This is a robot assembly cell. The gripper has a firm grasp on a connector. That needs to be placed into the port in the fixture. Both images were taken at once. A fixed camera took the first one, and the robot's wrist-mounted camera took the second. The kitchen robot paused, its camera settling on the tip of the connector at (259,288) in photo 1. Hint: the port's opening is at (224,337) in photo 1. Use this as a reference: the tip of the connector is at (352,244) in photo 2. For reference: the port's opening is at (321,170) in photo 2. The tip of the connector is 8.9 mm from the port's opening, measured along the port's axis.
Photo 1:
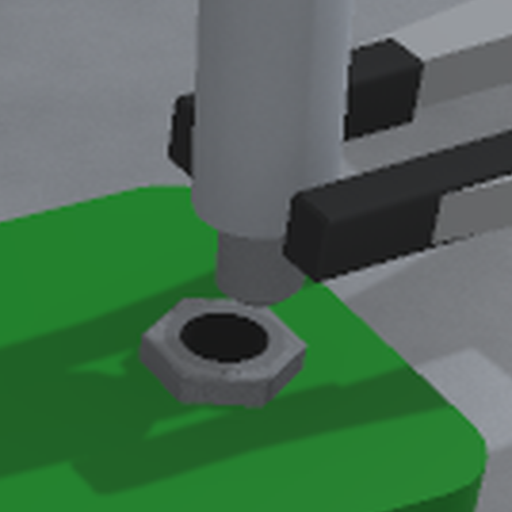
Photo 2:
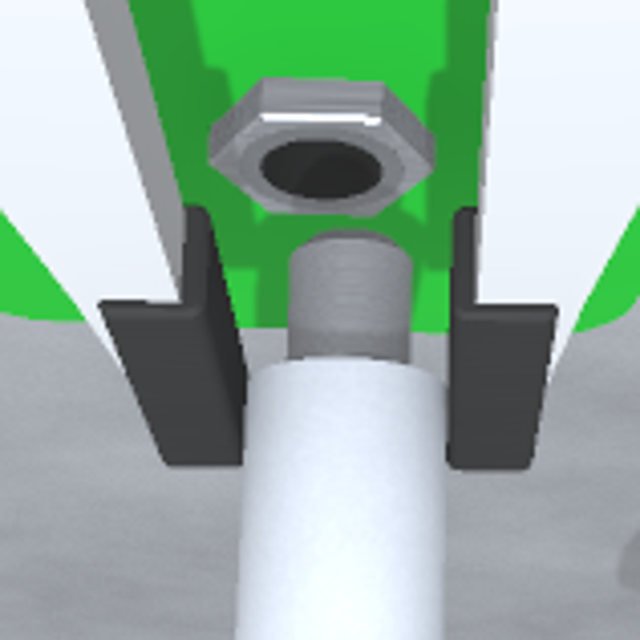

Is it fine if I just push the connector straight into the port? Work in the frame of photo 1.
No. Tilt the connector's back end 5° right and 3° to the far side, pivoting on its tip. Shift the connector 4 mm left and 1 mm to the far side. Then guide it straight in.
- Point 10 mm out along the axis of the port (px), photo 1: (234,273)
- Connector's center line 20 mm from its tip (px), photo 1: (266,156)
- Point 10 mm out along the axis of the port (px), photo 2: (318,264)
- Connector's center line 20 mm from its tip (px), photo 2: (345,451)
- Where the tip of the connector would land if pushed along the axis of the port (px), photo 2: (354,160)
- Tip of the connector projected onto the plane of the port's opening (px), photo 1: (250,346)
